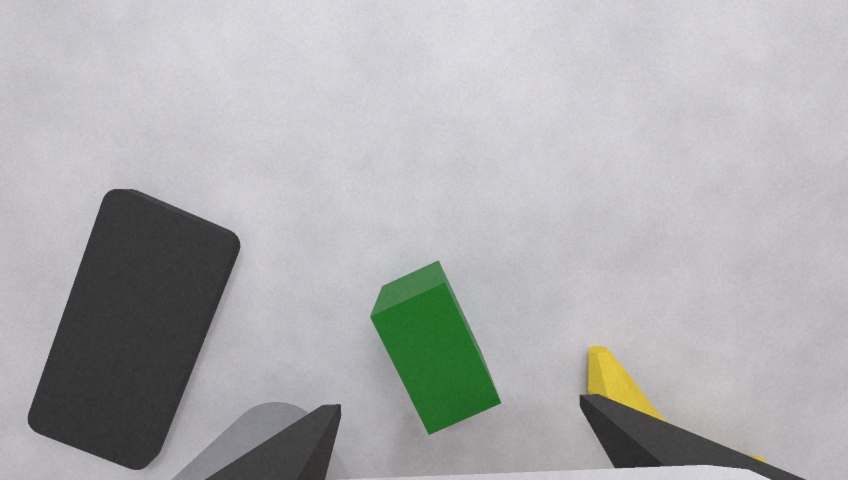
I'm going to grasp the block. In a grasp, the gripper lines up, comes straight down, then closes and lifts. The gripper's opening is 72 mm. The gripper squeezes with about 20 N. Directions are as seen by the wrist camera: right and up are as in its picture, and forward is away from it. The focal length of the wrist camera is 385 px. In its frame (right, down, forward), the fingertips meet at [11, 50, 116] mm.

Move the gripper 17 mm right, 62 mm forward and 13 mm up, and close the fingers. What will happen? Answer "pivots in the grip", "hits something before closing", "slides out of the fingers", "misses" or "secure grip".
hits something before closing

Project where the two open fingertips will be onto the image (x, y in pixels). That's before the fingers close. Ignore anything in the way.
[406, 322] and [562, 316]

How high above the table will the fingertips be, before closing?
25 mm
